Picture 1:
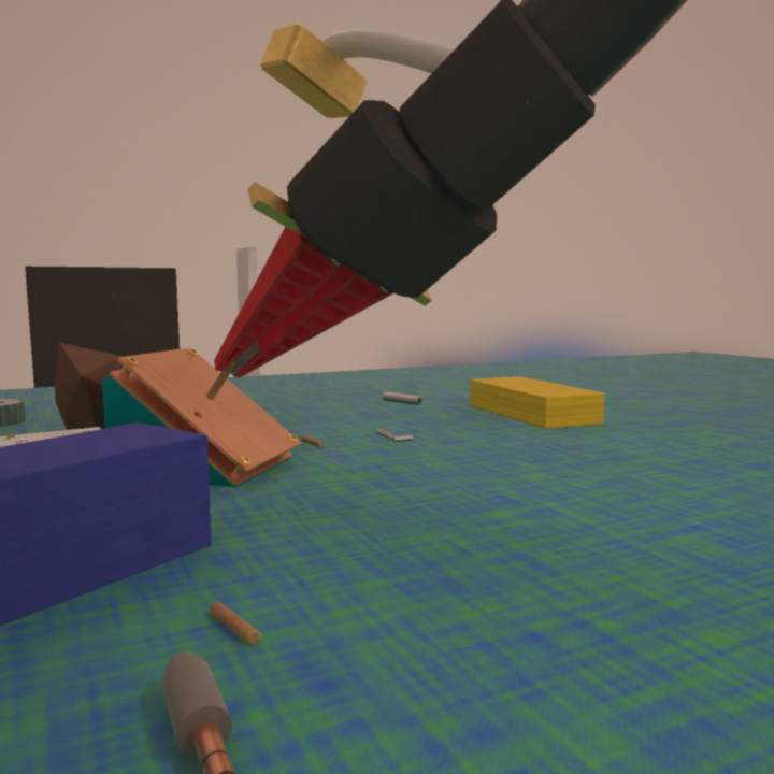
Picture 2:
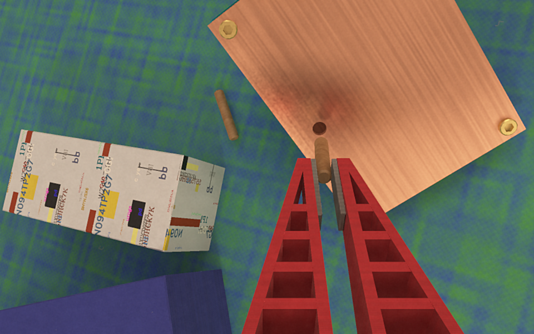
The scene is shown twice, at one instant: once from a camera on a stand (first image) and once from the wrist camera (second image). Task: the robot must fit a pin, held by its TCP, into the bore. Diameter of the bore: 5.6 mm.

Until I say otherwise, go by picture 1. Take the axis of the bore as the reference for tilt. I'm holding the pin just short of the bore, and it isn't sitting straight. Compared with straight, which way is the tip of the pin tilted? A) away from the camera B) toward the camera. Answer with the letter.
A
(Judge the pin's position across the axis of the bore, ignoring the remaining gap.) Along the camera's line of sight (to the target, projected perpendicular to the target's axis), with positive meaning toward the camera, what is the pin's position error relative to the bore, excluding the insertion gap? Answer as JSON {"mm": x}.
{"mm": 1}
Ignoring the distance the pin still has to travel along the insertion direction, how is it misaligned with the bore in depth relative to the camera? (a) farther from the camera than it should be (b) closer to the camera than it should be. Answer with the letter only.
b
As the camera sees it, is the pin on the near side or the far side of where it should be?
the near side
